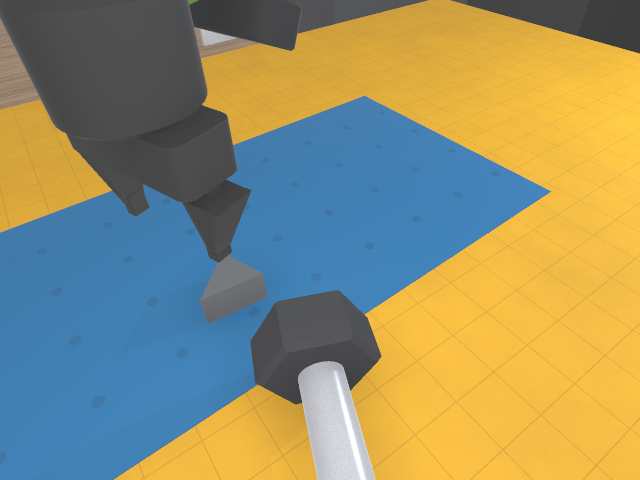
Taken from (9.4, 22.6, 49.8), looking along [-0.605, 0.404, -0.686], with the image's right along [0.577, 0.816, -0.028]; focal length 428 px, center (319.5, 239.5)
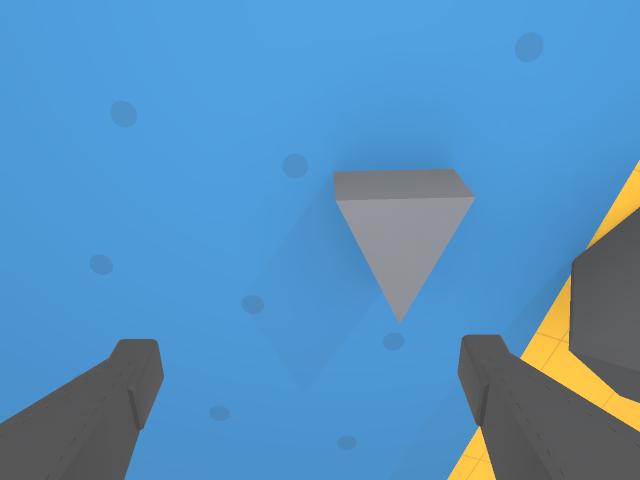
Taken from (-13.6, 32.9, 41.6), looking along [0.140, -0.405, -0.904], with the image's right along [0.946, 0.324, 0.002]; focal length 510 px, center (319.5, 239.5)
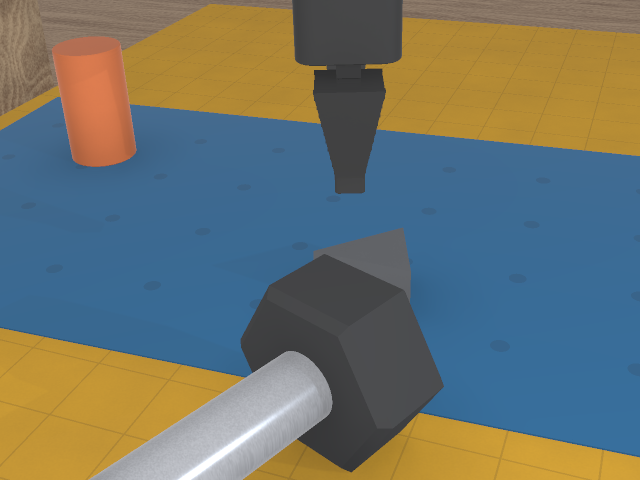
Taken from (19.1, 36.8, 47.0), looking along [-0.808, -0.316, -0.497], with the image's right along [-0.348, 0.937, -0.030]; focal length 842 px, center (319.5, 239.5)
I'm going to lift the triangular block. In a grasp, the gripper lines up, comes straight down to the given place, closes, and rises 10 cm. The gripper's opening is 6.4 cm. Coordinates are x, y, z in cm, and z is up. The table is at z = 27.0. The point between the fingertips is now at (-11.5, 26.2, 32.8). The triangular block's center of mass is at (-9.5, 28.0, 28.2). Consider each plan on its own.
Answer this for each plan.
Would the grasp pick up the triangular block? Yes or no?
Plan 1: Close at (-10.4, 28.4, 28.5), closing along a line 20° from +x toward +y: Yes
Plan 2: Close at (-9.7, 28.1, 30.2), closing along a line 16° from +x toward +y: No
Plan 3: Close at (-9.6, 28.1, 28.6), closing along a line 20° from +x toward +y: Yes
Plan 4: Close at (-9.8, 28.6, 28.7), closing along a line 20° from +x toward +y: Yes
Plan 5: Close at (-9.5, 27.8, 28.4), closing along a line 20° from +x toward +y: Yes
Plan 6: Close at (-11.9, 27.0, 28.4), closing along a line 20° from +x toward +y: No
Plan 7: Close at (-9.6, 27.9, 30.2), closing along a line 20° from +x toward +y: No
